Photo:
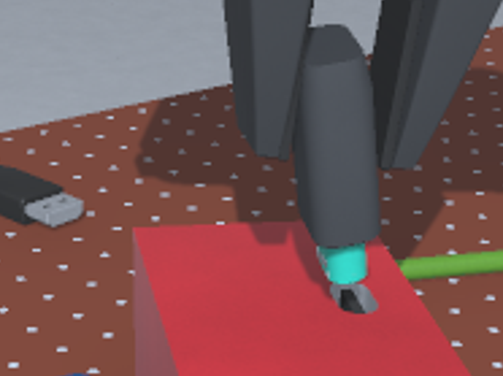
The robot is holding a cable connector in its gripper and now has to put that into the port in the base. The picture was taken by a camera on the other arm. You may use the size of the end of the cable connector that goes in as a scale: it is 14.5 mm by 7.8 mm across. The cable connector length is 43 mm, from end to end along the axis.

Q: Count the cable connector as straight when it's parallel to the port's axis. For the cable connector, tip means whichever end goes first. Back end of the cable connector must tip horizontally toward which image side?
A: Right

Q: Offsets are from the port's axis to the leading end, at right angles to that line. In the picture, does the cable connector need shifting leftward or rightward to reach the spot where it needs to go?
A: It needs shifting rightward.

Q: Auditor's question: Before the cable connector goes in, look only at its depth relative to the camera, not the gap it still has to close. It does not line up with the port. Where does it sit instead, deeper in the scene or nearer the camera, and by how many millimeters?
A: Nearer the camera, 6 mm

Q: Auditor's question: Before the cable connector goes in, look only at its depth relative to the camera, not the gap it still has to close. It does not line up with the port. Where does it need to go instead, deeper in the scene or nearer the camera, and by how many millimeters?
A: Deeper in the scene, 6 mm

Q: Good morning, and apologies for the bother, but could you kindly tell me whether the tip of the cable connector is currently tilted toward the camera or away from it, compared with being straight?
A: Away
